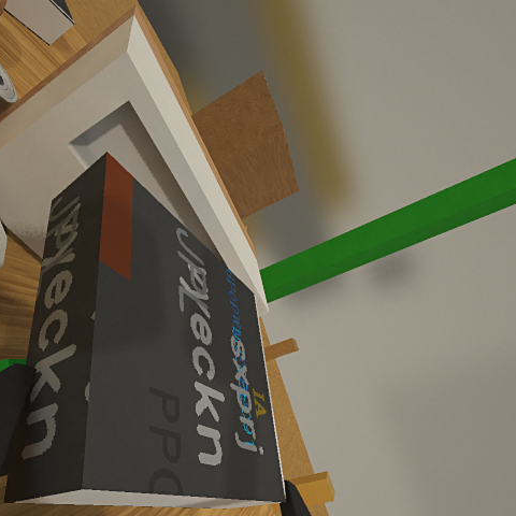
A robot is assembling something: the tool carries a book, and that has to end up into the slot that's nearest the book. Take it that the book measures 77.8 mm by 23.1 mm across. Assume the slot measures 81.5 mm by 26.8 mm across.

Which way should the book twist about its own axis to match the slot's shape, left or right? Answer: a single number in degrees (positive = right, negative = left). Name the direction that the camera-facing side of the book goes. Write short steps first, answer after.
Across its leading end, its midline runs from (147, 270) to (199, 240)
Matched to the slot, that would run from (144, 267) to (202, 243)
So it's rolled about 9° left
Answer: 9
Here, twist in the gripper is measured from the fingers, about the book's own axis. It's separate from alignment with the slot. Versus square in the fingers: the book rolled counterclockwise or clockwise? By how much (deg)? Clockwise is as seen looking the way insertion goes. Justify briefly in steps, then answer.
Across its leading end, its midline runs from (147, 270) to (199, 240)
Square in the fingers, that would run from (153, 273) to (193, 235)
So it's rolled about 13° clockwise
Answer: clockwise, 13°
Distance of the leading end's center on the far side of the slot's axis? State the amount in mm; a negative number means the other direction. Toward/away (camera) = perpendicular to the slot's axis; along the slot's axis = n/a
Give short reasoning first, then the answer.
Leading end at (172, 255), slot at (162, 220)
Gap along the axis ≈ 32.8 mm
Pushed straight in, it lands at (171, 204)
Its miss has a component of 16.4 px toward the camera
Scale that way ≈ 2.29 px/mm
Offset = 16.4 / 2.29 = 7.2 mm
Answer: -7.2
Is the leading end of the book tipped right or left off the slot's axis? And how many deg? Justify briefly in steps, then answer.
Leading end at (172, 255)
50 mm back along its center line: (177, 390)
If it were straight, that would be at (175, 374)
The difference has a component of 2.4 px right
At about 3.64 px/mm, that's 2.4 / 3.64 = 0.7 mm
Its tail end leans asin(0.7 / 50) = 1° that way, so its leading end points left
Answer: left, 1°
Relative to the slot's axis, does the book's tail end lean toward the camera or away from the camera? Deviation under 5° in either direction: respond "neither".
away
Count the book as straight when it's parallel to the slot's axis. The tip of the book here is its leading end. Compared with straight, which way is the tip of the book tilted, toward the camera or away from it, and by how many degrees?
Toward the camera, 11°
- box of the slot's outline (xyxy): [65, 100, 232, 295]
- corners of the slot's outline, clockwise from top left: (65, 144), (128, 100), (232, 274), (184, 295)
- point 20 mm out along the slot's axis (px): (162, 250)
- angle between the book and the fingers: 20°
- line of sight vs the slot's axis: 32°
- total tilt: 11°
